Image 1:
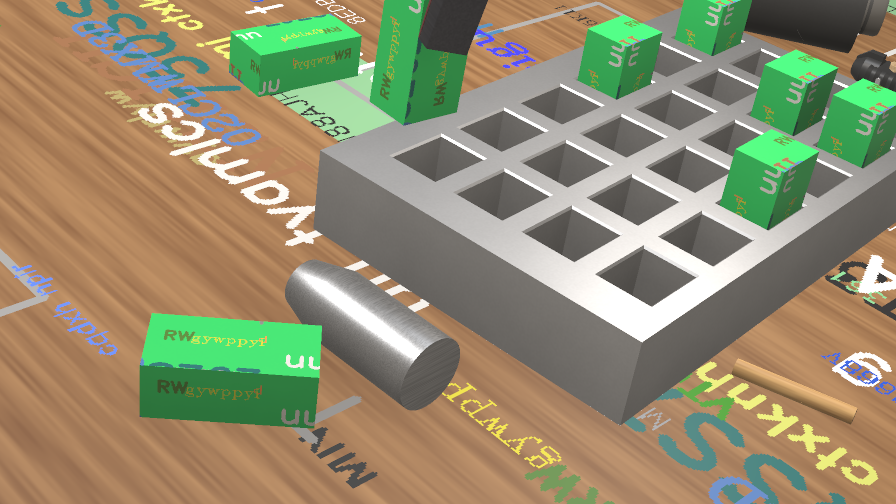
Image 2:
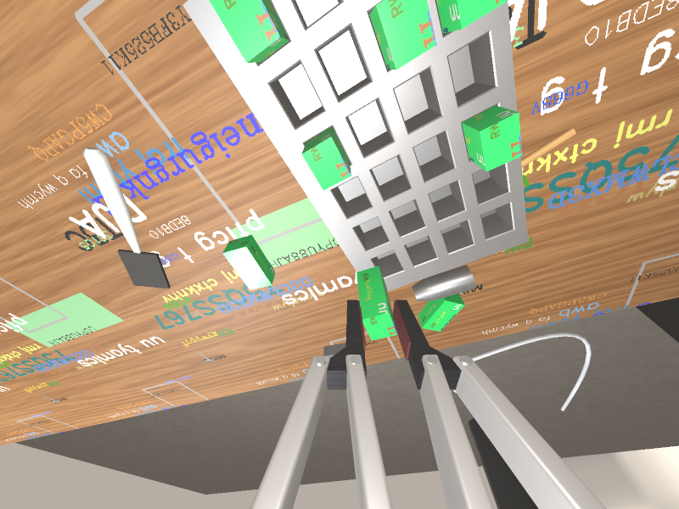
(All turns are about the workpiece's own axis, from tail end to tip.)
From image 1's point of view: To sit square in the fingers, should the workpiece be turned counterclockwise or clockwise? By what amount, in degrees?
clockwise, 21°
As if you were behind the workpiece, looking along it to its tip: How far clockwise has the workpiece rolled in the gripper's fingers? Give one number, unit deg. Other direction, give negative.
-21
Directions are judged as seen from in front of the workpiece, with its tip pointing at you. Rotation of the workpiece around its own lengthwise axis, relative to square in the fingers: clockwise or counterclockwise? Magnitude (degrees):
clockwise, 21°
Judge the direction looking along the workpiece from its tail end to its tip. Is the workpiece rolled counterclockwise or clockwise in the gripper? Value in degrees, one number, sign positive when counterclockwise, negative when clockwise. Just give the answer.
21
